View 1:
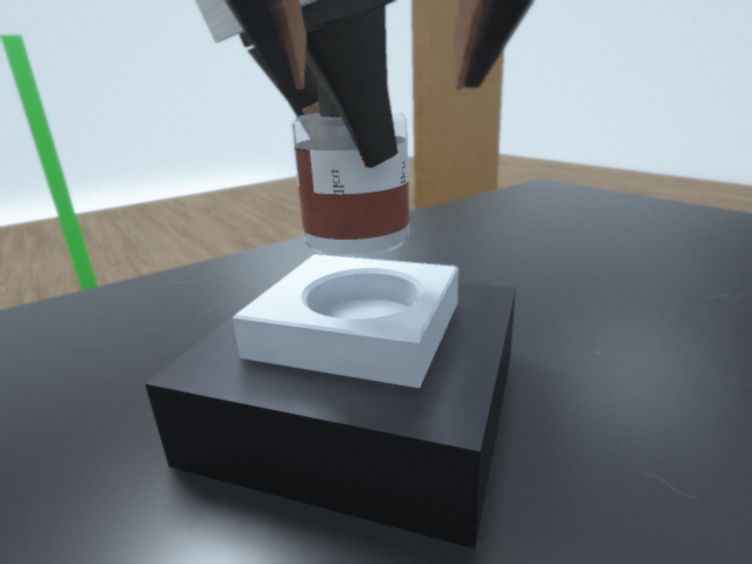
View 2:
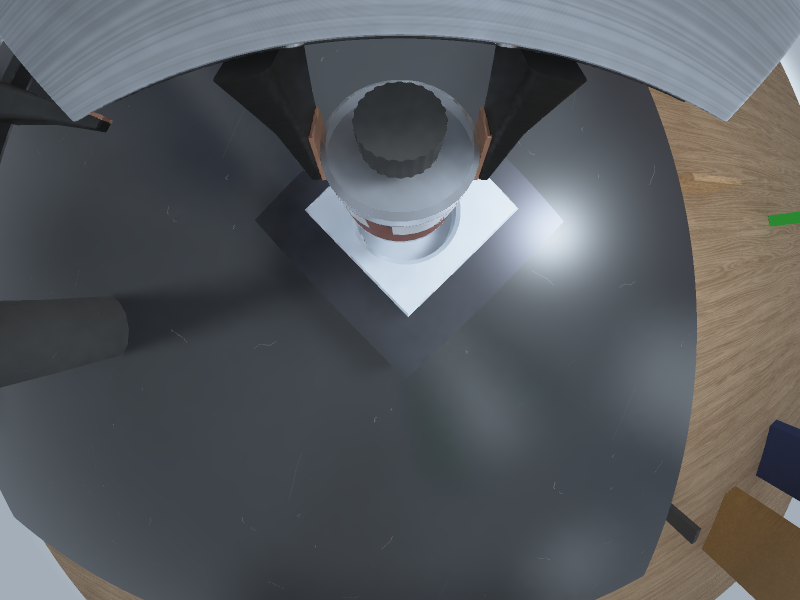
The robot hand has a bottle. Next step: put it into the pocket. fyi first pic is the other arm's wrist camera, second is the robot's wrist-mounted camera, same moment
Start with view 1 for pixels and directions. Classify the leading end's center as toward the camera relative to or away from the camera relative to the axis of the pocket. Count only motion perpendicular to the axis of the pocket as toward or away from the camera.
toward
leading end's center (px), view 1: (357, 240)
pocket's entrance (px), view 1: (362, 290)
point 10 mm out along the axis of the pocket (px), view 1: (361, 269)
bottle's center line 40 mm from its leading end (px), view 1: (350, 139)
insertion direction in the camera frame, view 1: [0.04, 0.92, 0.40]
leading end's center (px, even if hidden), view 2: (399, 191)
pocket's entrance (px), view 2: (405, 209)
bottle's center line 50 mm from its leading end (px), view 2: (400, 138)
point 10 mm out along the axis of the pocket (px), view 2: (405, 204)
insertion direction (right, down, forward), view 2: [0.00, -0.06, 1.00]
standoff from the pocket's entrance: 24.2 mm
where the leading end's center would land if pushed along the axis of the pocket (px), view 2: (399, 205)
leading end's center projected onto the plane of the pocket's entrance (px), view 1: (361, 293)

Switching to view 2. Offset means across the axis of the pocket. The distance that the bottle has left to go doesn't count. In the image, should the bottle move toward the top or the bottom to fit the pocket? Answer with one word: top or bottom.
bottom
